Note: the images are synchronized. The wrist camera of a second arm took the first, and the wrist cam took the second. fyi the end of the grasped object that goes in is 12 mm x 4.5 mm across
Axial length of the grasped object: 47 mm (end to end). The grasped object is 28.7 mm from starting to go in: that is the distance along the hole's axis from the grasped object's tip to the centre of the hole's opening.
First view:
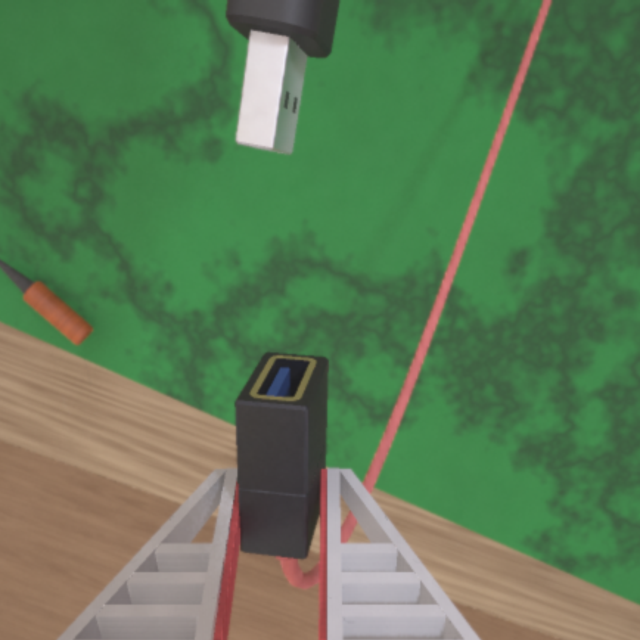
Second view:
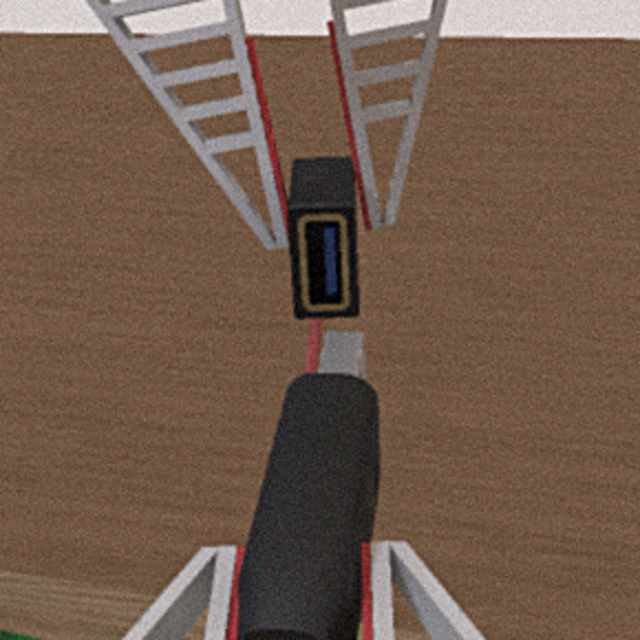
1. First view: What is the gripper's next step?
Tilt the grasped object's back end 9.5° to the left and 8.5° nearer to the camera, pivoting on its tip. Shift the grasped object 2.2 mm to the right and 3.7 mm nearer to the camera. Then push it straight in.
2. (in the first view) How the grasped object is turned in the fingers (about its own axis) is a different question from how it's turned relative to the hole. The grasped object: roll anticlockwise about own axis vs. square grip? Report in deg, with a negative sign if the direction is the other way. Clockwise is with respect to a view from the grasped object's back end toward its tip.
0.3
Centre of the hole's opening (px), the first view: (284,377)
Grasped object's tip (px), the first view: (265,149)
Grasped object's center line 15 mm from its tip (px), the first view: (285,13)
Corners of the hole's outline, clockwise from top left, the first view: (276,357), (310,360), (294,398), (255,394)
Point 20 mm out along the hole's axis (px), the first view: (284,228)
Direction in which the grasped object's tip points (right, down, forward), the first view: [-0.18, 0.93, 0.32]
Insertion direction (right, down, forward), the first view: [-0.02, 0.88, 0.47]
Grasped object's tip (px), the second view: (347,371)
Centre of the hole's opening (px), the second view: (324,263)
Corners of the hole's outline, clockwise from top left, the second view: (303,221), (340,219), (343,304), (309,305)
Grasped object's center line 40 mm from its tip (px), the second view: (298,621)
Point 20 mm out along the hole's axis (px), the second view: (322,319)
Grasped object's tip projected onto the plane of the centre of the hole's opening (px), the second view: (346,283)
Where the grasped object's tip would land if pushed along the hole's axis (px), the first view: (268,366)
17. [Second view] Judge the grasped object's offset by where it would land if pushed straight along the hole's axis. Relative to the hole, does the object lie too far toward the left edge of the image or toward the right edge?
It lies too far toward the right edge.
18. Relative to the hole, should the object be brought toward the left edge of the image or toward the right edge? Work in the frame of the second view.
It should be brought toward the left edge.
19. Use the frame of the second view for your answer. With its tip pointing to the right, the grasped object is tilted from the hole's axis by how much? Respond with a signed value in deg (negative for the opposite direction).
6.9
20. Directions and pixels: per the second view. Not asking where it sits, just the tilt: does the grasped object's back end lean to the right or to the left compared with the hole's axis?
Left
